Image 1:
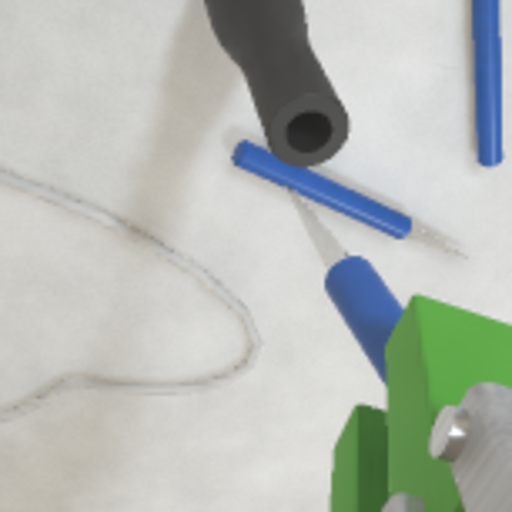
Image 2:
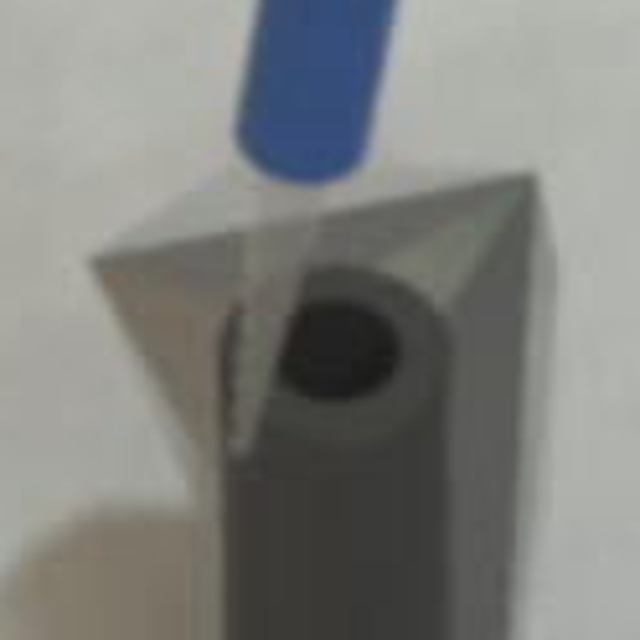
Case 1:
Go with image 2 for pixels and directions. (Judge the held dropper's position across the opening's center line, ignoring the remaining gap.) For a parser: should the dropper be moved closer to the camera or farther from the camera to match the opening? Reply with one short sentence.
It should be moved farther from the camera.
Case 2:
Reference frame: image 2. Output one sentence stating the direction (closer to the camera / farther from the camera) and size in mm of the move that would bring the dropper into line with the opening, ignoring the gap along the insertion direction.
Move it 9 mm farther from the camera.
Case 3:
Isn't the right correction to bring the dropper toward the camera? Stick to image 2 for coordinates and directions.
No
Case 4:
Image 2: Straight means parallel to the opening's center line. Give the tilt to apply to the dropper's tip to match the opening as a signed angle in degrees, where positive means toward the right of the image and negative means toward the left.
+8°
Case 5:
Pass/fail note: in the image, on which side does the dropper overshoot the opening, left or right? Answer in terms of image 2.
Left
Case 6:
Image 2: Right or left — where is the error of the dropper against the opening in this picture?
Left
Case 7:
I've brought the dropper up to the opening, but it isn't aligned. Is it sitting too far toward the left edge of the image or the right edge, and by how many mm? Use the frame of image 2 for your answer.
The left edge, 6 mm
